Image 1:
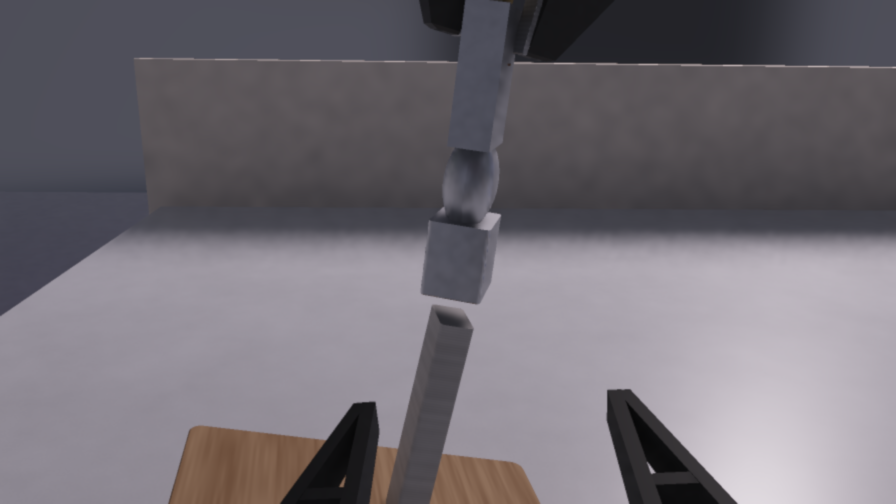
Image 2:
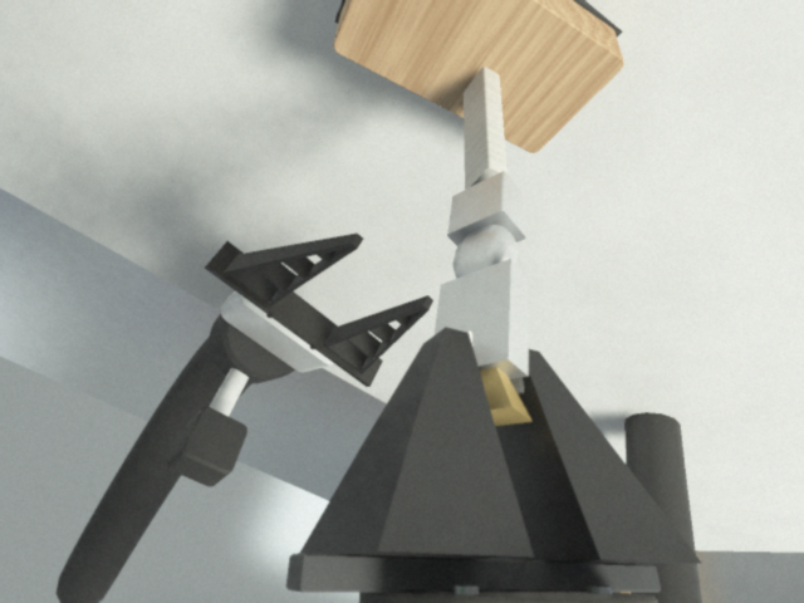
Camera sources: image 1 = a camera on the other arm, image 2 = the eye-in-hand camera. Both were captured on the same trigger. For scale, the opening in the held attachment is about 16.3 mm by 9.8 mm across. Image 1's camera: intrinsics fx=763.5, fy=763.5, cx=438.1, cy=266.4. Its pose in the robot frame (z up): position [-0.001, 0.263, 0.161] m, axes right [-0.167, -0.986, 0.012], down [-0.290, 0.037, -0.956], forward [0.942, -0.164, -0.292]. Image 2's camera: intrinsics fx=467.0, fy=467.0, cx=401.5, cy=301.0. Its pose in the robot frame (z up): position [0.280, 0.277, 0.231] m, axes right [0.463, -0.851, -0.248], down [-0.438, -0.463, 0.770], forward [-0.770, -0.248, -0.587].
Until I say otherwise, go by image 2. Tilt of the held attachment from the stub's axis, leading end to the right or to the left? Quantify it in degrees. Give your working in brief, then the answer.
Leading end at [488, 197]
50 mm back along its center line: [480, 315]
If it were straight, that would be at [494, 320]
The difference has a component of 13.6 px to the left
At about 3.43 px/mm, that's 13.6 / 3.43 = 4.0 mm
Its rear end leans asin(4.0 / 50) = 5° that way, so its leading end points to the right
Final answer: right, 5 degrees

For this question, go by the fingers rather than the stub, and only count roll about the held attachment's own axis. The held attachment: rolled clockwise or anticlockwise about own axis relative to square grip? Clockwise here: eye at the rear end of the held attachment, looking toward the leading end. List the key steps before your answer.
Across its leading end, its midline runs from [463, 209] to [516, 184]
Square in the fingers, that would run from [470, 215] to [508, 177]
So it's rolled about 21° clockwise
Final answer: clockwise

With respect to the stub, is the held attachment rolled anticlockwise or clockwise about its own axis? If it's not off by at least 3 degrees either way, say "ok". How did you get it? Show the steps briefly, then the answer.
Across its leading end, its midline runs from [463, 209] to [516, 184]
Matched to the stub, that would run from [470, 215] to [508, 177]
So it's rolled about 21° clockwise
Final answer: clockwise

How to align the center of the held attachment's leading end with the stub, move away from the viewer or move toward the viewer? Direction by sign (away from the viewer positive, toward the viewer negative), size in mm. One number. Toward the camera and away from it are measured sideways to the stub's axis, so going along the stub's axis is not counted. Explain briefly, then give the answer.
Image 2: leading end at [488, 197], stub at [485, 185]
Image 1: leading end at [457, 288], stub at [452, 316]
Let g be the gap along the axis, d the offset away from image 2's camera, and s the offset to the right in image 2
s ≈ 0.9 mm
In image 2 it looks 4.1 mm out along the axis: 0.7 g + 0.71 d = 4.1
In image 1 it looks 7.4 mm out along the axis: 0.95 g - 0.18 d + 0.25 s = 7.4
Solving: g = 7.3 mm, d = -1.4 mm
Final answer: 1.4

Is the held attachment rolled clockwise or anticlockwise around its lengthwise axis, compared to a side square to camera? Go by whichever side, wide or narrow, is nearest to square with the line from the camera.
anticlockwise

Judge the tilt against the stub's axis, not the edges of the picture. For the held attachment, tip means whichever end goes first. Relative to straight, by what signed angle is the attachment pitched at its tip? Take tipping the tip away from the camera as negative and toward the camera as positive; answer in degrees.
-4°

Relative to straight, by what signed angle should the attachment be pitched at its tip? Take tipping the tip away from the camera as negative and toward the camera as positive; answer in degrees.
+4°
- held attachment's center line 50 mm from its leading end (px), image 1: [483, 91]
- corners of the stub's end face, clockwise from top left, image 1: [431, 303], [462, 308], [474, 329], [440, 324]
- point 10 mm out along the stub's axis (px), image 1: [461, 280]
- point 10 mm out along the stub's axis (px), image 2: [486, 206]
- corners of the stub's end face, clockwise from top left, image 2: [488, 167], [508, 176], [482, 202], [463, 194]
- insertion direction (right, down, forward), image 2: [0.06, -0.85, 0.52]
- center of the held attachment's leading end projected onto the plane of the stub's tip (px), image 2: [487, 182]
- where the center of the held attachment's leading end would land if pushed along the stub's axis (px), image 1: [450, 314]

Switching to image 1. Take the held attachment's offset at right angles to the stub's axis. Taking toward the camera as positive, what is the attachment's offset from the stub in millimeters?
-1.6 mm

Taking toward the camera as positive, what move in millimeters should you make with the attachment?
1.6 mm

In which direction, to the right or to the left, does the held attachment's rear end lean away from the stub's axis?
left

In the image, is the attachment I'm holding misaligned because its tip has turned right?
Yes
